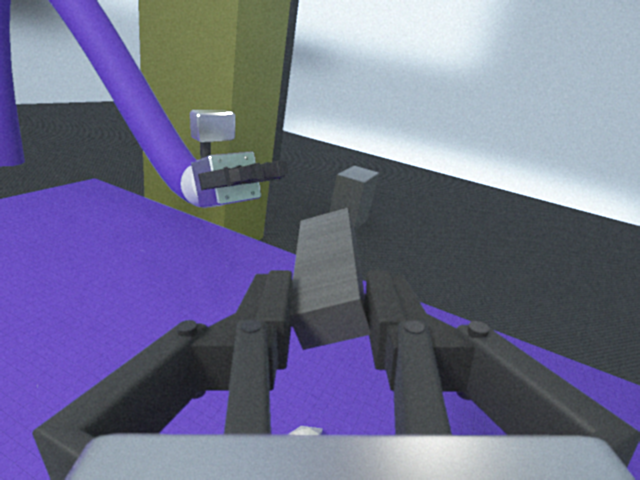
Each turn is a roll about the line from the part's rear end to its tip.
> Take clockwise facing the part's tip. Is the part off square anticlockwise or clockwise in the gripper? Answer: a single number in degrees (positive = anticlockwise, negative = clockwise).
-17.7
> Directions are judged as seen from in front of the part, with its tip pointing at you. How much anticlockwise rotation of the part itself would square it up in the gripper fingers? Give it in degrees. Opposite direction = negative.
17.7
